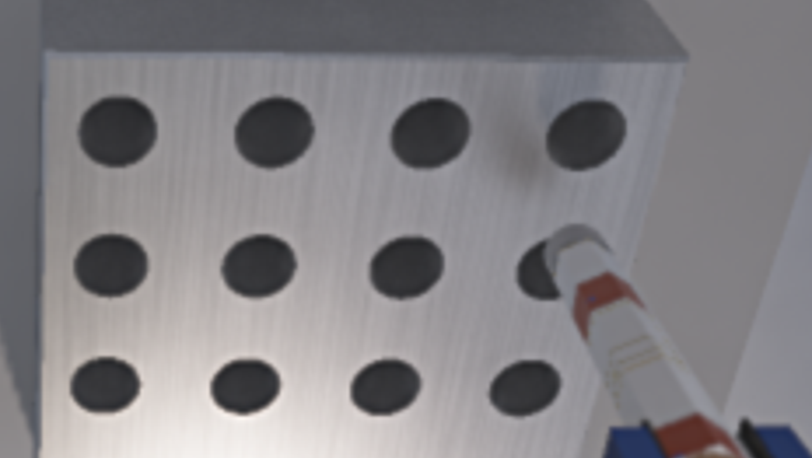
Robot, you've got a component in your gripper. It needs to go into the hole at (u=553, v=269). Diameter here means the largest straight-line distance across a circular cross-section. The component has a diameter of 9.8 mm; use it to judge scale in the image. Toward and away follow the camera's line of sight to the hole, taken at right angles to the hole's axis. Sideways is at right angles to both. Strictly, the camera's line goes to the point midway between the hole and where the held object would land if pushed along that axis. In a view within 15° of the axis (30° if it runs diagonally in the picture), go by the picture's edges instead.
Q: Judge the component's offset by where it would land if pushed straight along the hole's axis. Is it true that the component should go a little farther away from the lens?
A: Yes
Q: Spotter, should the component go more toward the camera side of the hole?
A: No
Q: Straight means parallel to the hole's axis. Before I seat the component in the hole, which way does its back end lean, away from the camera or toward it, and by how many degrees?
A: Toward the camera, by 21.0 degrees.
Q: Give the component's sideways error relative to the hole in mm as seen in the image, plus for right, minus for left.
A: +4 mm
